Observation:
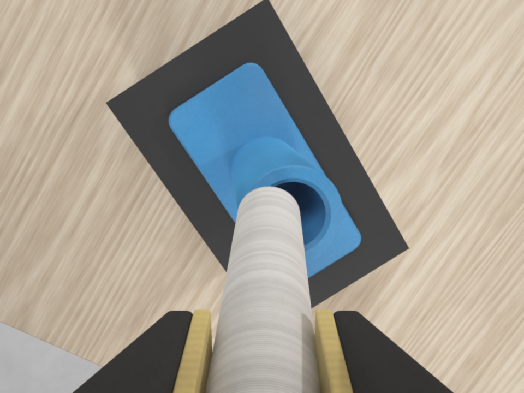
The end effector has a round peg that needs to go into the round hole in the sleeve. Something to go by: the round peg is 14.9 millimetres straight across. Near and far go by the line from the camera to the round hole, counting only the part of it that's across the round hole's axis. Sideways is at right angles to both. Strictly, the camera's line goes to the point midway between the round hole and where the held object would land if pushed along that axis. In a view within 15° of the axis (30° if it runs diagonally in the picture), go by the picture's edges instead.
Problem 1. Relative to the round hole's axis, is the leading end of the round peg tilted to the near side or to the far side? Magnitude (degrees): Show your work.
Leading end at x=268, y=213
50 mm back along its center line: x=264, y=370
If it were straight, that would be at x=312, y=320
The difference has a component of 28.4 px to the far side
At about 6.49 px/mm, that's 28.4 / 6.49 = 4.4 mm
Its rear end leans asin(4.4 / 50) = 5° that way, so its leading end points to the near side
Answer: 5° to the near side

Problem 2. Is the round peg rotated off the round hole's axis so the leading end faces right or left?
right

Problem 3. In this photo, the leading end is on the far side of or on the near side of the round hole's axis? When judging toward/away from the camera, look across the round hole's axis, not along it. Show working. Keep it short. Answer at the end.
Leading end at x=268, y=213, round hole at x=292, y=217
Gap along the axis ≈ 3.1 mm
Pushed straight in, it lands at x=267, y=209
Its miss has a component of 17.5 px to the near side
Scale that way ≈ 3.82 px/mm
Offset = 17.5 / 3.82 = 4.6 mm
Answer: near side
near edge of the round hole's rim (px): x=277, y=186
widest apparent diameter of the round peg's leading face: 53 px
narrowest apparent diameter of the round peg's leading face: 47 px
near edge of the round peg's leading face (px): x=257, y=191
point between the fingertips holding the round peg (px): x=263, y=340
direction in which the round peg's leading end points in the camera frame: [0.03, -0.39, 0.92]
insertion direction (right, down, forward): [-0.10, -0.24, 0.97]
